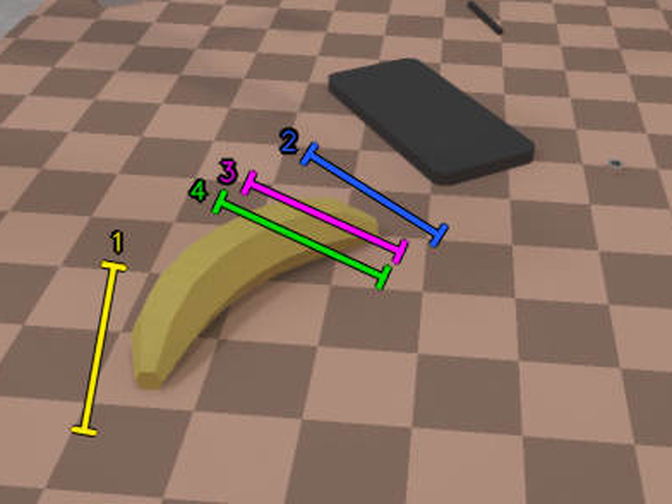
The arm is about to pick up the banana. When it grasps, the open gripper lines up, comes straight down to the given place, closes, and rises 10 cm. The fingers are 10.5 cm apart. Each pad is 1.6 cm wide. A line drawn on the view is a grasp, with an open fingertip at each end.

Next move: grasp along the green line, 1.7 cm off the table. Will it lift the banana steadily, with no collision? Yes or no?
No
